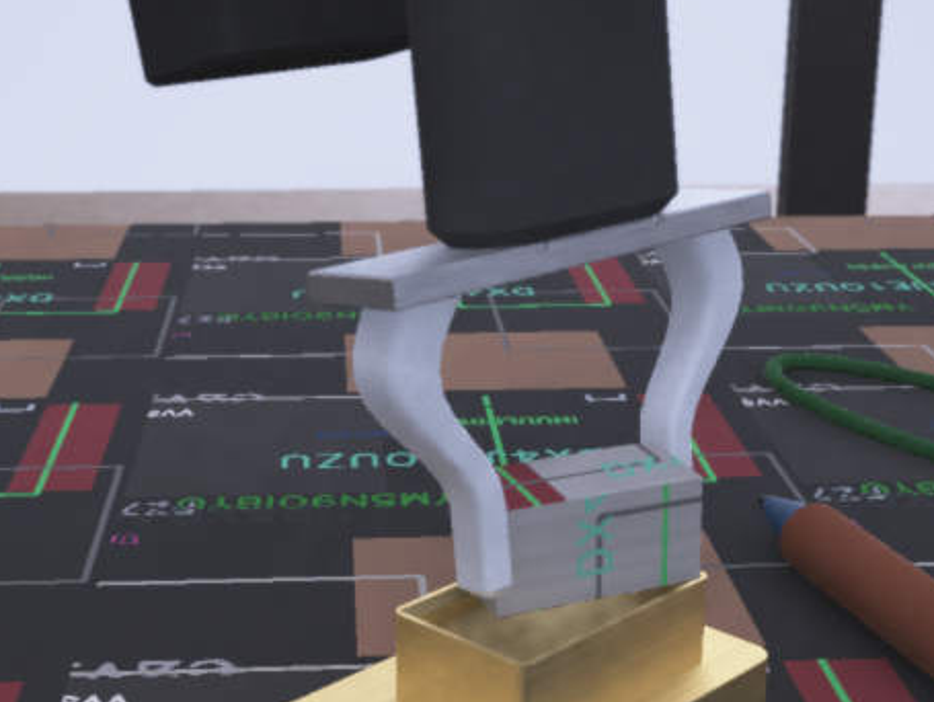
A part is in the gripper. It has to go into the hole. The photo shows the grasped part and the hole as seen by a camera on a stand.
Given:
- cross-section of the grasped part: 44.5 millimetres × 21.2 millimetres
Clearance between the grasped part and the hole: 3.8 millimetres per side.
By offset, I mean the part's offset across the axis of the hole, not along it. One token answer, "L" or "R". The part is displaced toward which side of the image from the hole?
R

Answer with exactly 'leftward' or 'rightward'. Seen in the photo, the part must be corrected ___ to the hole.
leftward

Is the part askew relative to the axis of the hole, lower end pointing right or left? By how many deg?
1° right

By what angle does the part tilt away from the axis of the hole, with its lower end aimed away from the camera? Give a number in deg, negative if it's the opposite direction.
2

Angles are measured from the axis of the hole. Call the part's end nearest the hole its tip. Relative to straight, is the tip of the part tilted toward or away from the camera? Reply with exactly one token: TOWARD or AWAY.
AWAY

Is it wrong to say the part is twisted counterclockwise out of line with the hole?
Yes

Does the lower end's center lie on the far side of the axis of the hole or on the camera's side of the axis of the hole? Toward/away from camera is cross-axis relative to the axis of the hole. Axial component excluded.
far side

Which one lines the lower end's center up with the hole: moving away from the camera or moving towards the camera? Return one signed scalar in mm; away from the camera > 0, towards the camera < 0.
-5.0

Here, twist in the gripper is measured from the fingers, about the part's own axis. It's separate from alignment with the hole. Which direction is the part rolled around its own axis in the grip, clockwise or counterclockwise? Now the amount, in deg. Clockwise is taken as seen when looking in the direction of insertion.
24° clockwise
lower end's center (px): (577, 578)
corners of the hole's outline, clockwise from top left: (413, 610), (582, 537), (689, 575), (522, 657)
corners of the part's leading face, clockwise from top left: (460, 576), (650, 541), (696, 580), (498, 618)
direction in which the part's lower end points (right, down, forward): [0.02, 0.94, 0.33]
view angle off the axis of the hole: 65°
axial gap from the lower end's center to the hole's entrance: 1.1 mm
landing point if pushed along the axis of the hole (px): (577, 583)
